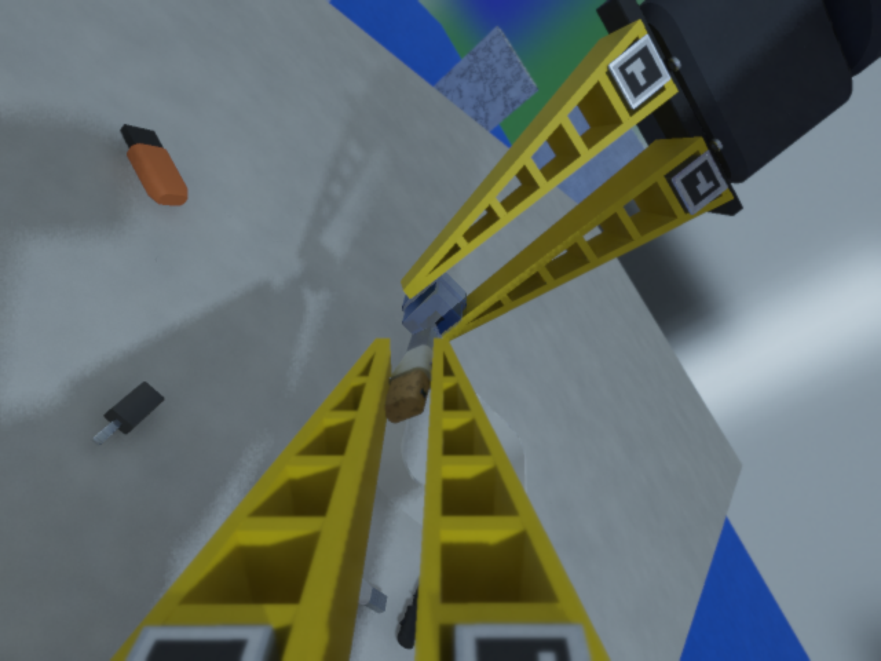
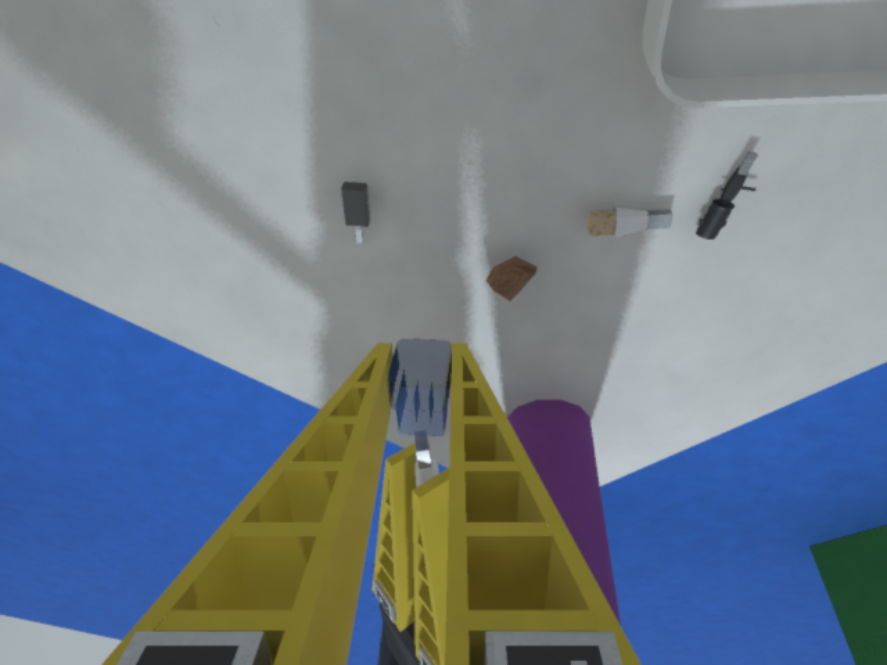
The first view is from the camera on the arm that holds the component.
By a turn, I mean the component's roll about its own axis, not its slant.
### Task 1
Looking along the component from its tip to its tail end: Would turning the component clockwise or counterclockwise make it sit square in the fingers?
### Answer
Counterclockwise
